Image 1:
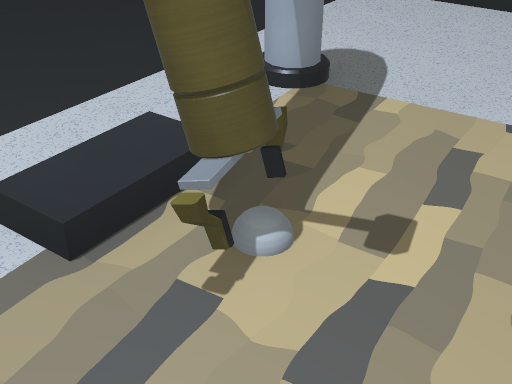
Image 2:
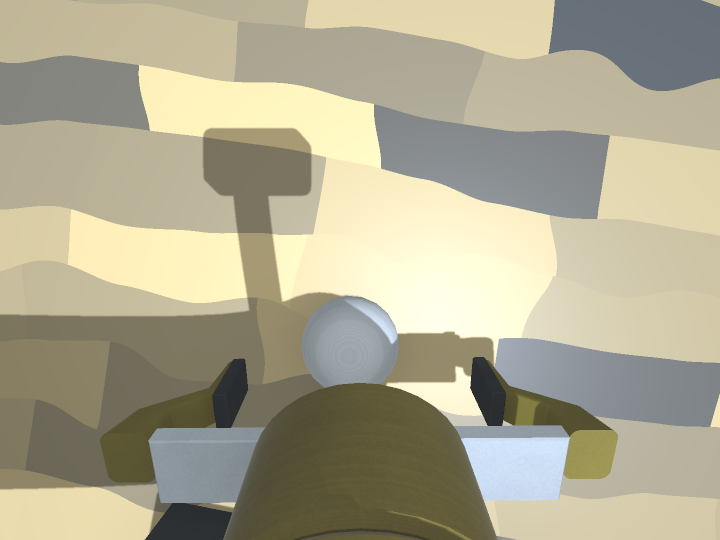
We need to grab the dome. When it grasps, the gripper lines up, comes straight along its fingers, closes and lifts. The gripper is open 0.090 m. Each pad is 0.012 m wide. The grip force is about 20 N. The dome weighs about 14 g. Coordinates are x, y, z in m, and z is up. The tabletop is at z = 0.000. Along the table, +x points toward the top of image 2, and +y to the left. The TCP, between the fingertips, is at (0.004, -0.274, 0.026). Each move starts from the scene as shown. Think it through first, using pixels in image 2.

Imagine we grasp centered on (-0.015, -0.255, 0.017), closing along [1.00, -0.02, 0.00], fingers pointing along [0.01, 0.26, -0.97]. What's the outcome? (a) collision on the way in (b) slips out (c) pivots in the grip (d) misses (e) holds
Open fingertips: (312, 513) and (317, 305)
Their height above the table: 0.017 m
Way in: clear.
The fingers overlap it by 0.006 m from their tips.
They meet a corner or a slope.
That's too steep for friction to hold.
Answer: b

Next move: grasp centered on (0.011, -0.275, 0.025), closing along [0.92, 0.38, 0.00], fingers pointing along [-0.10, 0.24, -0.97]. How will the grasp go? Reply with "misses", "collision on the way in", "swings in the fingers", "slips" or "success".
Open fingertips: (318, 253) and (404, 457)
Their height above the table: 0.025 m
Way in: clear.
Between the pads: nothing. They close 0.003 m short of it.
Answer: misses
